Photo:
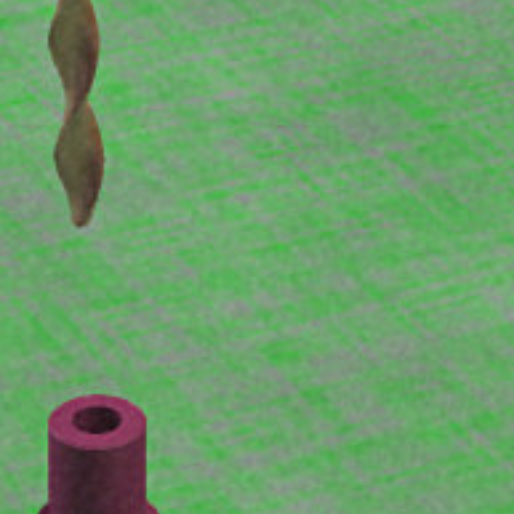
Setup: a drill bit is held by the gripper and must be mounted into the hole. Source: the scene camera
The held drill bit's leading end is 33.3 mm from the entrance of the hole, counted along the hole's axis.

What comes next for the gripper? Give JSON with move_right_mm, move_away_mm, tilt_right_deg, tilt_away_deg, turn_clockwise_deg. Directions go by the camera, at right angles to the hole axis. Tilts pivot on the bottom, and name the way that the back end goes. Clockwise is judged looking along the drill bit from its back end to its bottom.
{"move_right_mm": 1.8, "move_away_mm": 1.7, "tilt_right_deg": 2, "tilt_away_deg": -2, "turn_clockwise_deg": 0}
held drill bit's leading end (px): x=81, y=215
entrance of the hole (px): x=97, y=419
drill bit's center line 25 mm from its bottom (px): x=73, y=43
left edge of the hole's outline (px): x=71, y=420
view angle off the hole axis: 56.6°
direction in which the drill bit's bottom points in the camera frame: [-0.01, 0.90, 0.43]
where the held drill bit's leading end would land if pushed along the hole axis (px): x=83, y=426
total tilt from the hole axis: 2.7°
